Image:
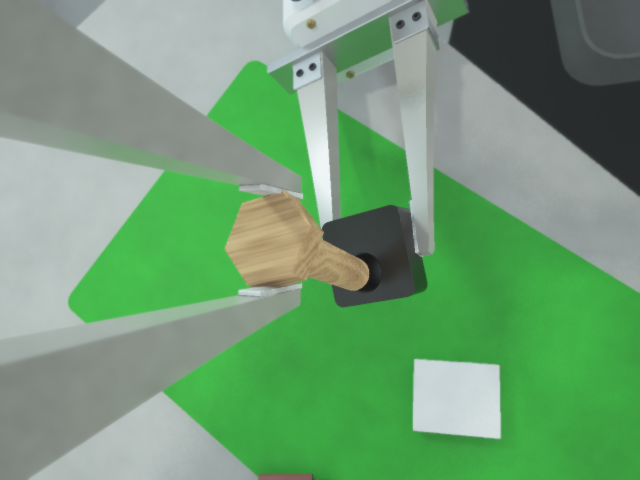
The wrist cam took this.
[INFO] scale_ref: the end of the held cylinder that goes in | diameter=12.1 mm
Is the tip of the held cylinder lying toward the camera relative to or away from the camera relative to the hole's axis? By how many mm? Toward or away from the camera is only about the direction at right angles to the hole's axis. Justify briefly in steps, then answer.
Tip at [354, 274], hole at [363, 272]
Gap along the axis ≈ 12.8 mm
Pushed straight in, it lands at [368, 272]
Its miss has a component of 5.1 px toward the camera
Scale that way ≈ 2.31 px/mm
Offset = 5.1 / 2.31 = 2.2 mm
Answer: Toward, 2.2 mm

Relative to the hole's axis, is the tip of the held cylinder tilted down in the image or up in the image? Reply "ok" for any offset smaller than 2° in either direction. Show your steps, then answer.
Tip at [354, 274]
50 mm back along its center line: [288, 247]
If it were straight, that would be at [278, 285]
The difference has a component of 36.4 px up in the image
At about 3.64 px/mm, that's 36.4 / 3.64 = 10.0 mm
Its rear end leans asin(10.0 / 50) = 12° that way, so its tip points down in the image
Answer: Down

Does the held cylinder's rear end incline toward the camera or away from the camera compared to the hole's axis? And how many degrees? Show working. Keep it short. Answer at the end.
Tip at [354, 274]
50 mm back along its center line: [288, 247]
If it were straight, that would be at [278, 285]
The difference has a component of 13.0 px toward the camera
At about 3.03 px/mm, that's 13.0 / 3.03 = 4.3 mm
Its rear end leans asin(4.3 / 50) = 5° that way, so its tip points away from the camera
Answer: Toward, 5°

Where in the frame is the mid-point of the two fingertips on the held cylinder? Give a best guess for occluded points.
[292, 240]

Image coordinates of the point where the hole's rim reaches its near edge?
[380, 270]

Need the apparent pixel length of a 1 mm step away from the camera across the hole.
2.3

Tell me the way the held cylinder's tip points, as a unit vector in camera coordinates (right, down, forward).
[0.44, 0.20, 0.87]
